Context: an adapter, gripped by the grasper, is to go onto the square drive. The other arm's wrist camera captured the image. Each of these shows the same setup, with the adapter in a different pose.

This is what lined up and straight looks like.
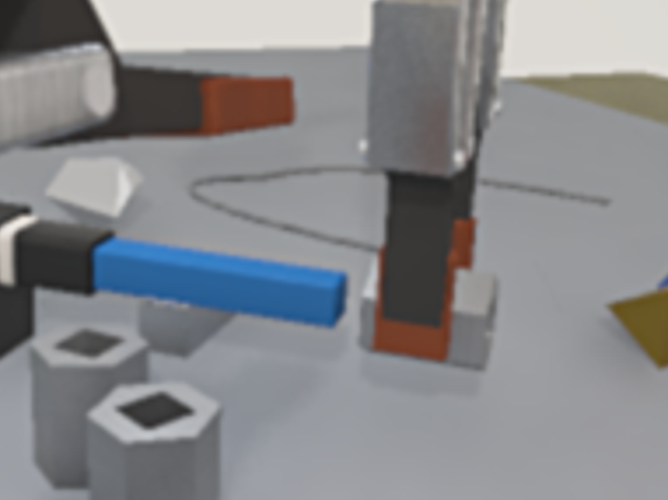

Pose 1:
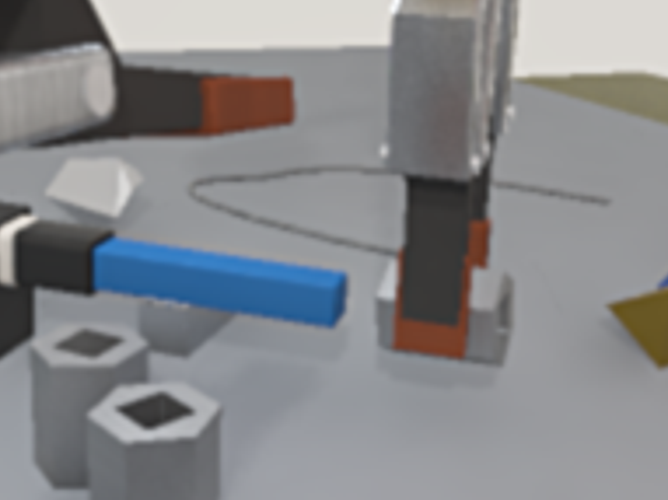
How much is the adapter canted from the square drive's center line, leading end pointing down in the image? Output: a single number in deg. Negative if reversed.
2.1
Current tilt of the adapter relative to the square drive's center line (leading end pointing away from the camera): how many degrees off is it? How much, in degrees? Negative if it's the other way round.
7.5
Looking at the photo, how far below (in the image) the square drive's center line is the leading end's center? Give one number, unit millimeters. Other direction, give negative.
-0.5
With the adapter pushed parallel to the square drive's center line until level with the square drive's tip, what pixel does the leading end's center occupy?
(353, 300)

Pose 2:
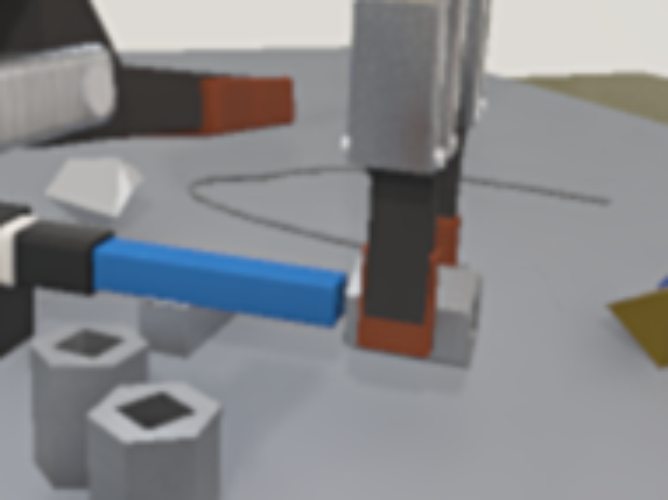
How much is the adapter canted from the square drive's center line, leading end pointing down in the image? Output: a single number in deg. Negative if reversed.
0.0
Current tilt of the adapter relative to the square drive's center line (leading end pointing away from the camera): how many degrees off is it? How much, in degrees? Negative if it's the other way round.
0.0
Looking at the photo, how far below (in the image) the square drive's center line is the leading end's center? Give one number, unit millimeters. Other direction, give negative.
0.0
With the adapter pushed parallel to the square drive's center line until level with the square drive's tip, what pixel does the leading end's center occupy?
(342, 300)

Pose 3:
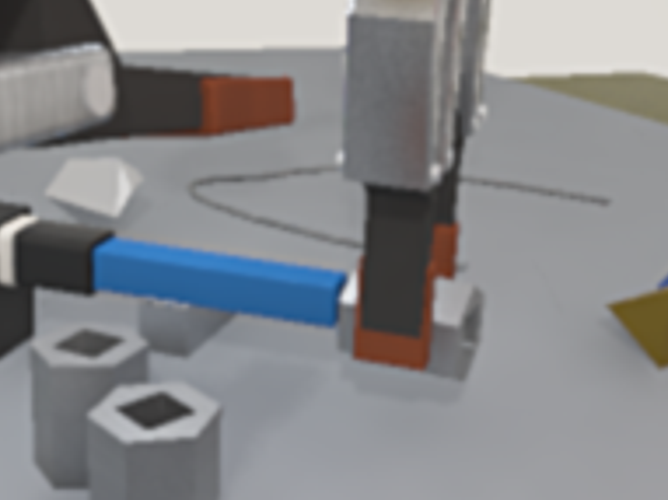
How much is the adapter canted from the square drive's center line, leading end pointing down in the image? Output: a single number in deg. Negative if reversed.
-3.3
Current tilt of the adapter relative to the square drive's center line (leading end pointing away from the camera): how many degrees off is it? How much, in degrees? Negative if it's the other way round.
6.9
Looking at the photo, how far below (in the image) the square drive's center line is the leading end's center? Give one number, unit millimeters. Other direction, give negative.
1.7
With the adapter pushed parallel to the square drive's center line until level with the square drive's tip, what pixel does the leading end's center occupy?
(342, 306)

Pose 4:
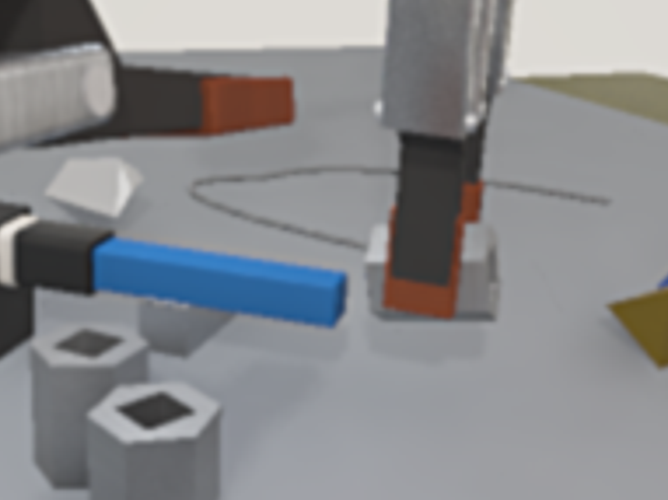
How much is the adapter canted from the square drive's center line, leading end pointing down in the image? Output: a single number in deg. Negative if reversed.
9.1
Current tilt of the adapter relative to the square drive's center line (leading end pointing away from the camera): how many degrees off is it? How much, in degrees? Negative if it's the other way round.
3.7
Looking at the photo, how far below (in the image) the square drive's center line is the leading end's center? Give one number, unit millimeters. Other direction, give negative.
-8.7
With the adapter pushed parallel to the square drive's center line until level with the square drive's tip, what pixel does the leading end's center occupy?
(353, 270)

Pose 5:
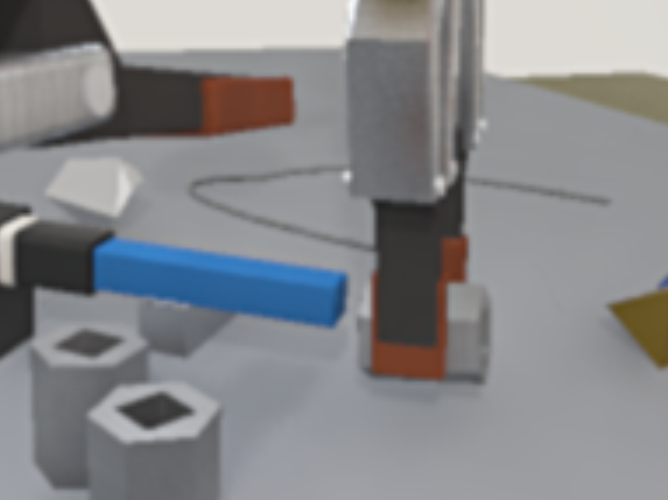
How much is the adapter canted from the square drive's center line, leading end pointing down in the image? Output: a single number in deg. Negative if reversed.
6.9
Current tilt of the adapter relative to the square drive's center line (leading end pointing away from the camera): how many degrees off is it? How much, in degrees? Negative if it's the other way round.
2.8
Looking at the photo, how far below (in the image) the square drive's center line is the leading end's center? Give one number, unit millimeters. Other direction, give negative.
7.0
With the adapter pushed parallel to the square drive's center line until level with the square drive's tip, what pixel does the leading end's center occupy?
(345, 326)

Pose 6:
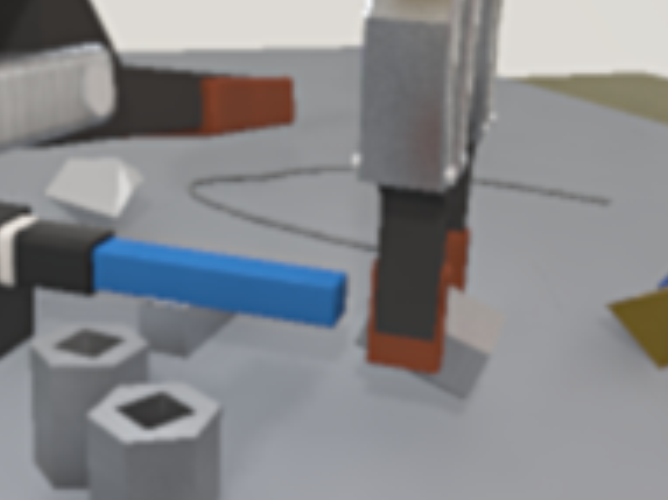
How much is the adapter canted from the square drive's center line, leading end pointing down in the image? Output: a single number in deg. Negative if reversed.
-18.1
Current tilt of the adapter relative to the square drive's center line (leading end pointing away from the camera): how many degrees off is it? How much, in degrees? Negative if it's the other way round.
-10.7
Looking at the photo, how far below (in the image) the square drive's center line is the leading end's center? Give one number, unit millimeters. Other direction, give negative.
-0.9
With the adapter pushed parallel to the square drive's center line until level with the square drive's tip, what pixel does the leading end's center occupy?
(341, 297)

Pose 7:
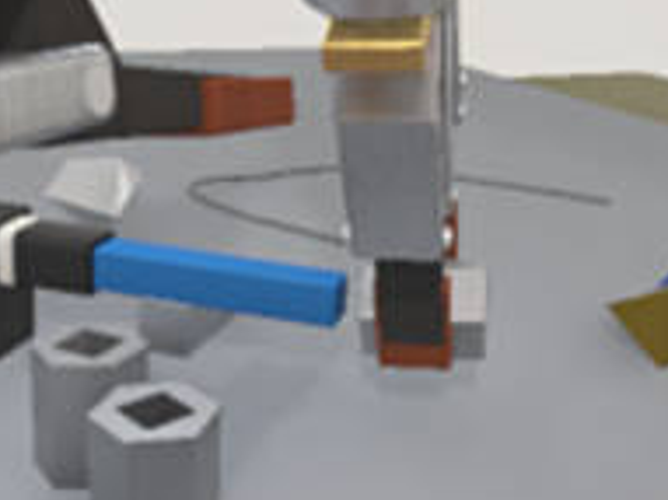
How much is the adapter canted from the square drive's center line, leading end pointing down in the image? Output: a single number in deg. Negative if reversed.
6.7
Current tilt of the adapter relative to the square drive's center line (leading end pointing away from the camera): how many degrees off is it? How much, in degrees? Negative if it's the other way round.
-4.2
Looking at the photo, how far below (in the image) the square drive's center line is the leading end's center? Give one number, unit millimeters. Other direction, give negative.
0.3
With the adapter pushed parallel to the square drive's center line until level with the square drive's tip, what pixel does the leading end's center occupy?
(343, 301)
